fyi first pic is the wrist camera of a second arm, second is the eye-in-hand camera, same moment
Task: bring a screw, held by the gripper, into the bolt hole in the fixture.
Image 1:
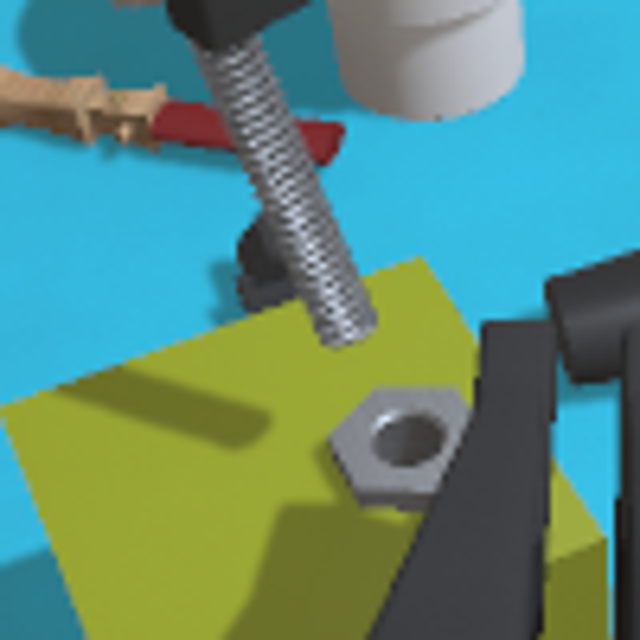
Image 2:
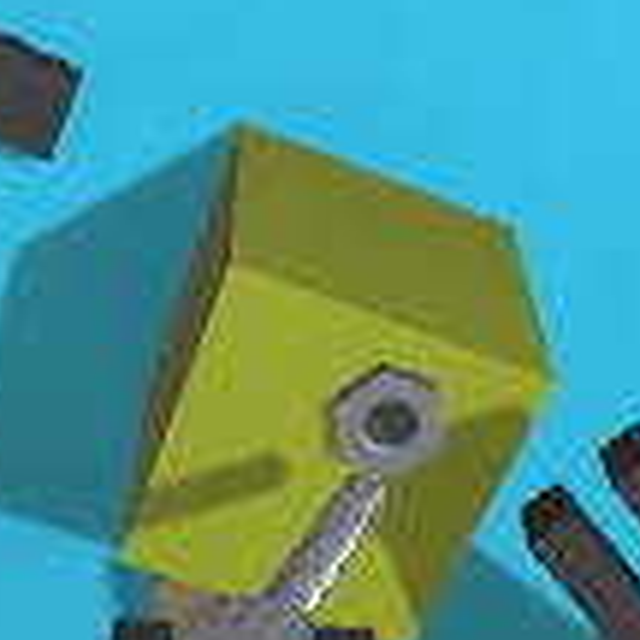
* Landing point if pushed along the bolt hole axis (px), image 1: (369, 428)
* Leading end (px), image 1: (349, 331)
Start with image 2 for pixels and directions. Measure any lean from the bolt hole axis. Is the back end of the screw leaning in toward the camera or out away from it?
toward
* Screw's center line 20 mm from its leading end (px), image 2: (306, 575)
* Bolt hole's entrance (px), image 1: (407, 437)
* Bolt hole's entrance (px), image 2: (390, 427)
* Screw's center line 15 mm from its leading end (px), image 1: (287, 188)
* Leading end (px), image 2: (365, 492)
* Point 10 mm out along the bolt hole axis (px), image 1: (394, 365)
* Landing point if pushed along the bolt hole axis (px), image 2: (361, 438)
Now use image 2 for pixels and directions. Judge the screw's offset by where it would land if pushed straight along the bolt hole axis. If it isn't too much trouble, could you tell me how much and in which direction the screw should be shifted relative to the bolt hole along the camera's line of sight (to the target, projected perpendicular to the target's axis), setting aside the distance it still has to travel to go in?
1.2 mm toward the camera
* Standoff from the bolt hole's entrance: 13.3 mm
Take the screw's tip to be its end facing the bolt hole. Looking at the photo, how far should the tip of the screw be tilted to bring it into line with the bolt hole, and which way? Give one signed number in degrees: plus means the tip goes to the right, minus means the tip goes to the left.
-21°
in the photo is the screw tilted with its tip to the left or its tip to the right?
right
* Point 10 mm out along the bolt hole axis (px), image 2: (394, 467)
